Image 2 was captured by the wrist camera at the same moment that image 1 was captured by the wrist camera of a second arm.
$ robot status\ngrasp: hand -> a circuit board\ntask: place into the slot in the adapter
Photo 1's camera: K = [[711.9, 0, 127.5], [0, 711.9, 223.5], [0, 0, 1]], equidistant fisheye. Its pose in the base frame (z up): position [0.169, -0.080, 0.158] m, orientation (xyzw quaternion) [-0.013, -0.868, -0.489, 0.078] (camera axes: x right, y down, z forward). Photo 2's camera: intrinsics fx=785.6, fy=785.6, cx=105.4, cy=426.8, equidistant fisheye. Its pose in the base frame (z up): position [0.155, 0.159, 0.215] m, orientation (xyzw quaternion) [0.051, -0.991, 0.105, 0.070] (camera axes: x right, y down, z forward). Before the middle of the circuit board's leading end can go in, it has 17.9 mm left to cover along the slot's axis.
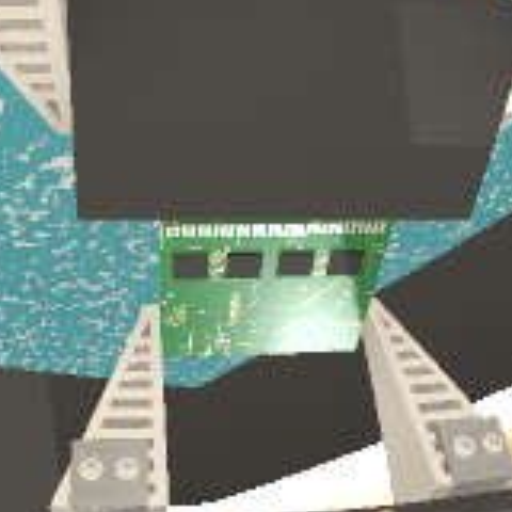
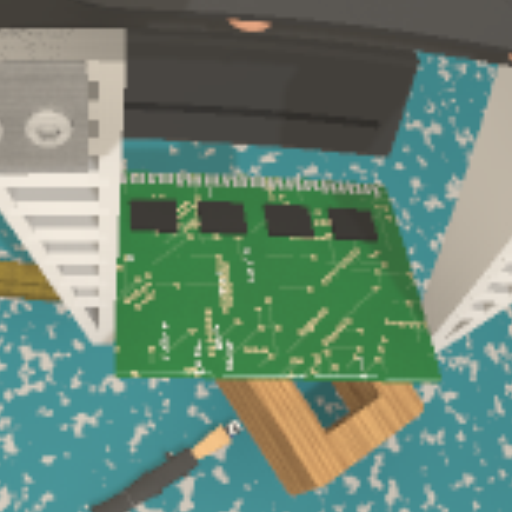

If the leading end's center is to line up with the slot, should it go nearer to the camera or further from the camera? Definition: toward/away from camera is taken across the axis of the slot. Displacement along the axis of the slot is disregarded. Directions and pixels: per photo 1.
nearer
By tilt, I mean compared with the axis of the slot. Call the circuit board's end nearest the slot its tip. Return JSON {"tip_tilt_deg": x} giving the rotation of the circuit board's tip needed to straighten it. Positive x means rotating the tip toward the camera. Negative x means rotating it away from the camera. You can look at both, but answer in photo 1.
{"tip_tilt_deg": -3}
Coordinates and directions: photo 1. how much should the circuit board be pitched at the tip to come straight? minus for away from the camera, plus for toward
-3°
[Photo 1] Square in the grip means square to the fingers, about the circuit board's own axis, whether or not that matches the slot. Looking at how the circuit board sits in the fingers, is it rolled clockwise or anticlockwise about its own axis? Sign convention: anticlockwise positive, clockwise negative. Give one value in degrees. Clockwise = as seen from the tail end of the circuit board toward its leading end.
0
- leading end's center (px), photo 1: (280, 221)
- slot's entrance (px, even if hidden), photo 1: (299, 174)
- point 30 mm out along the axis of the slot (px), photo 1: (281, 270)
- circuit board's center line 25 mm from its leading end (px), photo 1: (269, 289)
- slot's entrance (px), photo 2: (253, 112)
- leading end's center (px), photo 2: (253, 178)
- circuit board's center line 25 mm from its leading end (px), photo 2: (267, 262)
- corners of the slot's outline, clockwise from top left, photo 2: (122, 102), (378, 121), (376, 128), (121, 109)
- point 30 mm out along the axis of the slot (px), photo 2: (268, 195)
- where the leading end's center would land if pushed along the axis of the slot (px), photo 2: (245, 130)
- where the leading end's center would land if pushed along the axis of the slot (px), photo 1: (290, 161)
